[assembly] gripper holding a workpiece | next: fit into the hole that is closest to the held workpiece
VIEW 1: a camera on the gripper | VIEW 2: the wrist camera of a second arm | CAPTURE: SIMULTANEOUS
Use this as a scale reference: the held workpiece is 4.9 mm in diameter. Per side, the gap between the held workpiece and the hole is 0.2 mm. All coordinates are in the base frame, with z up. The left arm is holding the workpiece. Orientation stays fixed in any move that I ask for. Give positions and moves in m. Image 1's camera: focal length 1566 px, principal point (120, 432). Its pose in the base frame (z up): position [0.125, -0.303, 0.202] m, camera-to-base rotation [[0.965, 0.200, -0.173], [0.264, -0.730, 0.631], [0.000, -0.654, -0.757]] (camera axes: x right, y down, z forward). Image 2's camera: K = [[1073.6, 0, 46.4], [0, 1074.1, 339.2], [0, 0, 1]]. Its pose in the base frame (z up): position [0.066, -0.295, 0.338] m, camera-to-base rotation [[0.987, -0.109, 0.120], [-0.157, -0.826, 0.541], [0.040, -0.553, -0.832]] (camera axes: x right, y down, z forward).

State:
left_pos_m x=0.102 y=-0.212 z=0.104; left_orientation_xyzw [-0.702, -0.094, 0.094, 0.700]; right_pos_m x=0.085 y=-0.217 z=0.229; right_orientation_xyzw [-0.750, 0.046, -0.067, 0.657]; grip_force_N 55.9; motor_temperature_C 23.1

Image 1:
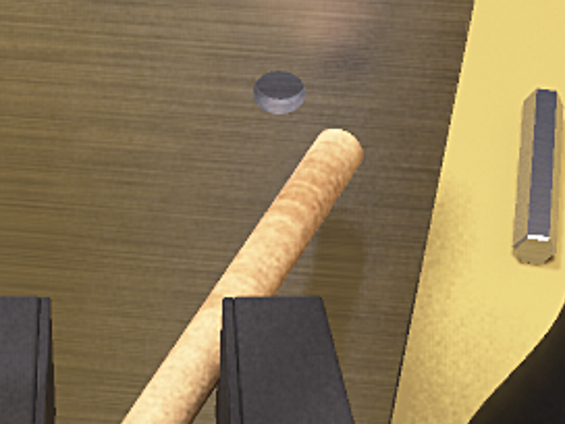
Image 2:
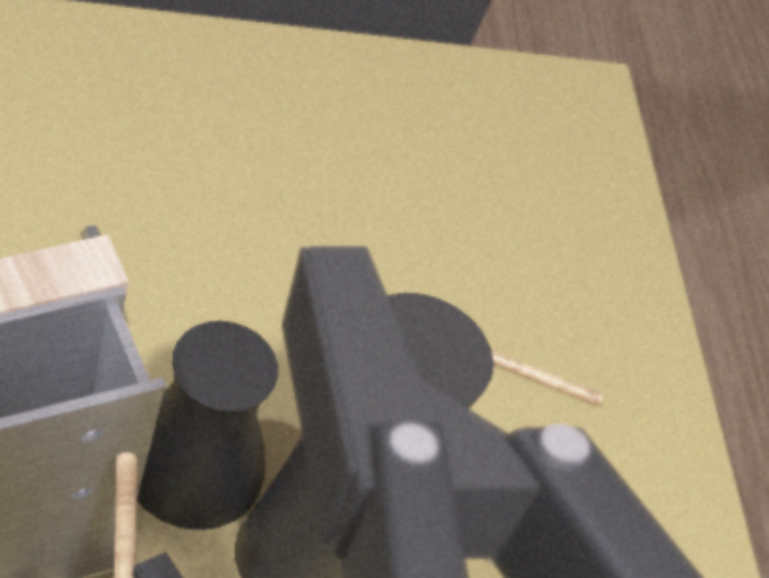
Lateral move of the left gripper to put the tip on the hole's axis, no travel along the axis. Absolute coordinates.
x=0.096 y=-0.213 z=0.104
